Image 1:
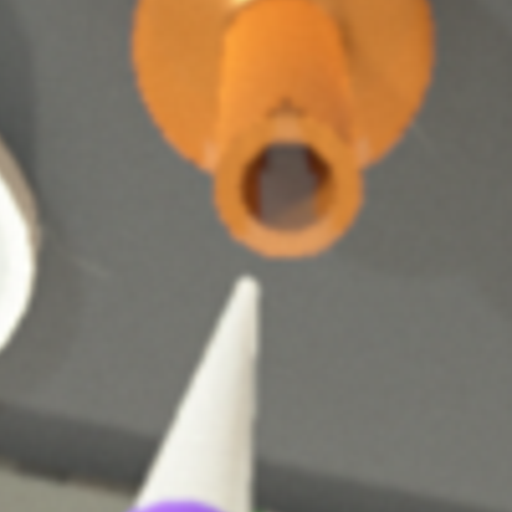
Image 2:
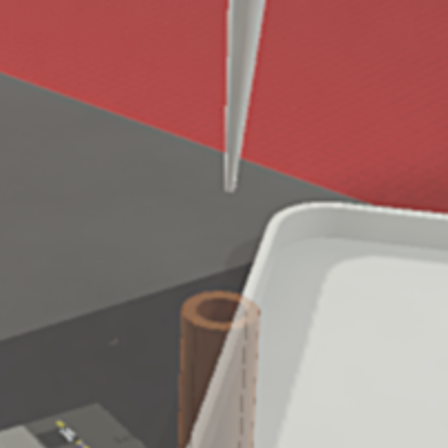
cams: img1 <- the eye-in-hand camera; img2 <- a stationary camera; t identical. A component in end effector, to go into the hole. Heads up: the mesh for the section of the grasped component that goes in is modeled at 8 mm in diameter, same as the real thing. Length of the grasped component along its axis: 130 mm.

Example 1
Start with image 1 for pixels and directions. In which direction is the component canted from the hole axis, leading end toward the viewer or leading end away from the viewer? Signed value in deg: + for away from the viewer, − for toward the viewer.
0
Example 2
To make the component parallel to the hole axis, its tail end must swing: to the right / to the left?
Right
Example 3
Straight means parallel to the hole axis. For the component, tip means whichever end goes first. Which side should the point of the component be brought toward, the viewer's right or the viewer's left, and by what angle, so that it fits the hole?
The viewer's left, 4°
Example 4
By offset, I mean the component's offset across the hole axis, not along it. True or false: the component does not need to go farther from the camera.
True
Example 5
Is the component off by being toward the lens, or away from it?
Away from the lens, 2 mm.
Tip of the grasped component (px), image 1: (248, 288)
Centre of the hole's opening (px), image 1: (287, 187)
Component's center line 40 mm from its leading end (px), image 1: (200, 486)
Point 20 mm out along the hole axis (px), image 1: (290, 255)
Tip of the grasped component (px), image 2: (229, 190)
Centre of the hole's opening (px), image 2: (221, 310)
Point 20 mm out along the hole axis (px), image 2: (225, 208)
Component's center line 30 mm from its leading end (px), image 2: (244, 25)
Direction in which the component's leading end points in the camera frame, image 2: [-0.05, 0.93, 0.38]
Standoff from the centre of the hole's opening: 22 mm
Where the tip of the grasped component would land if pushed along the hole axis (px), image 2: (224, 298)
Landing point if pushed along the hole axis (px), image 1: (249, 211)
